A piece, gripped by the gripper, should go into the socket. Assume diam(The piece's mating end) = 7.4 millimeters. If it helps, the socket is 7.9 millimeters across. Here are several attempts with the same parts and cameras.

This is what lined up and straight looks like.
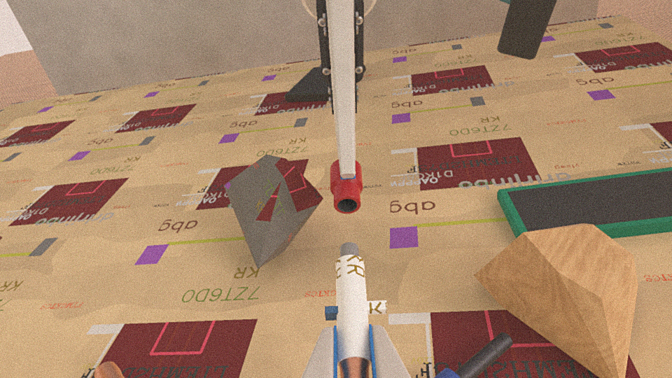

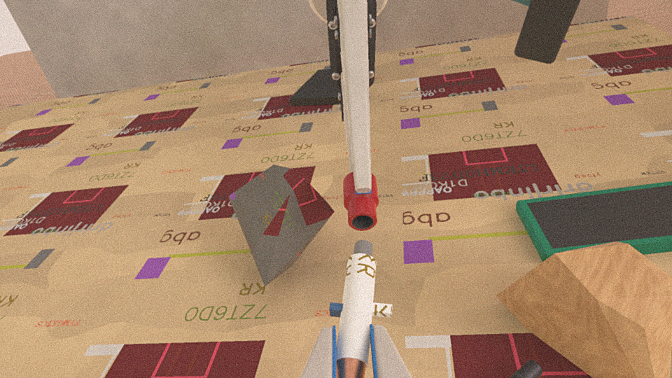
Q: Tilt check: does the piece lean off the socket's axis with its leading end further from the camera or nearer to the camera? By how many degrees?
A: Nearer, 2°
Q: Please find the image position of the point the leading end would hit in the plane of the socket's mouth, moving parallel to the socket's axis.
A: [362, 226]
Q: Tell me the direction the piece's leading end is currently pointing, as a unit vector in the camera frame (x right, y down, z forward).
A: [0.12, -0.75, 0.66]

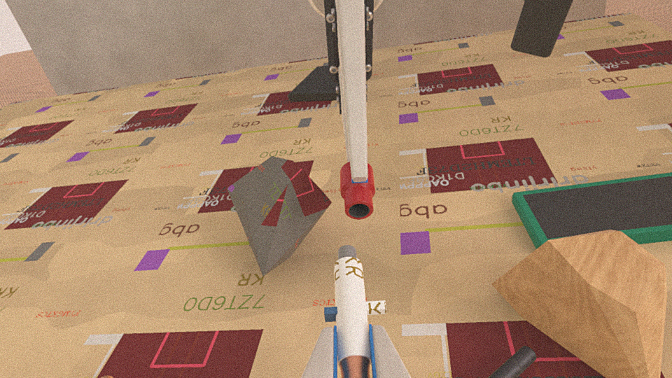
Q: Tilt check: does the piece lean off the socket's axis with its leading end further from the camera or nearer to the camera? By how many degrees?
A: Further, 3°
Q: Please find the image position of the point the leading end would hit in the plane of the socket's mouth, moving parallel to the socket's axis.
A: [346, 224]
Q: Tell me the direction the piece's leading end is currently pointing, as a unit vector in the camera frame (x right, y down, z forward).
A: [-0.04, -0.68, 0.74]

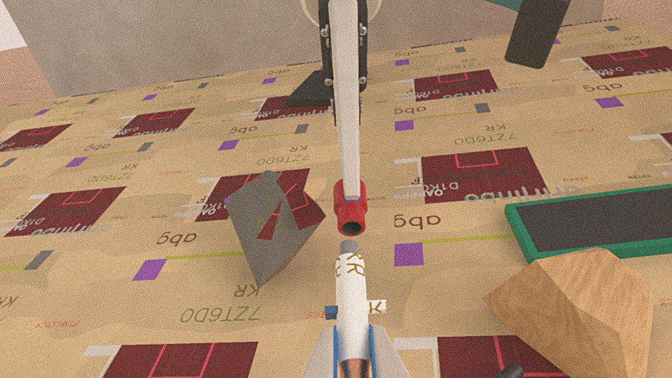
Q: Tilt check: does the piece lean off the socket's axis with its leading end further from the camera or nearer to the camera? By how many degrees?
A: Nearer, 2°
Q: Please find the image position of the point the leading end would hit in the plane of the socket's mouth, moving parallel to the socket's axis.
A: [348, 223]
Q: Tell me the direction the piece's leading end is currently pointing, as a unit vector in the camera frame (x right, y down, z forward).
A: [-0.02, -0.75, 0.66]
